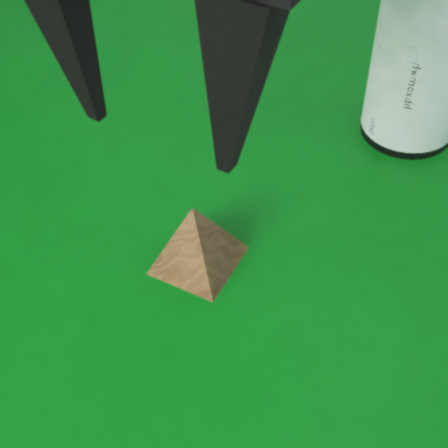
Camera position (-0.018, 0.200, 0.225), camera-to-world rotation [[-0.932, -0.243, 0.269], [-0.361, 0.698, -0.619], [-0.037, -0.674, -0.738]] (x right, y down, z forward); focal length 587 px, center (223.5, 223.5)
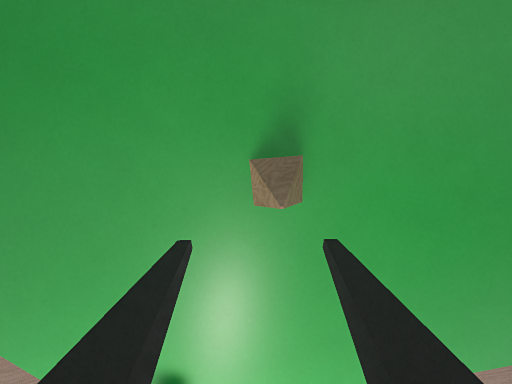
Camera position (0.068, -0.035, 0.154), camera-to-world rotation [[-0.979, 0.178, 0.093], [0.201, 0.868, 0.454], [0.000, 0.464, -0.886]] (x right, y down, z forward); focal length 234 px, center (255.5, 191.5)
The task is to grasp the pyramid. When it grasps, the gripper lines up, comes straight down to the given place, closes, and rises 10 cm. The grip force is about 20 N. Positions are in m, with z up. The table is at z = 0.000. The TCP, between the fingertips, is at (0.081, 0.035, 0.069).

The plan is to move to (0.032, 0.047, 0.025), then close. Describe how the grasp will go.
A finger hits the pyramid on the way in.

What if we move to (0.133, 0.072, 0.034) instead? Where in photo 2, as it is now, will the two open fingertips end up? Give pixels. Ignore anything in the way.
(149, 263) and (238, 262)

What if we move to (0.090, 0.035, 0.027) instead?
(195, 201) and (292, 201)

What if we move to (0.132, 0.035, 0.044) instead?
(119, 228) and (224, 228)

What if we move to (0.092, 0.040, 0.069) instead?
(174, 255) and (301, 254)
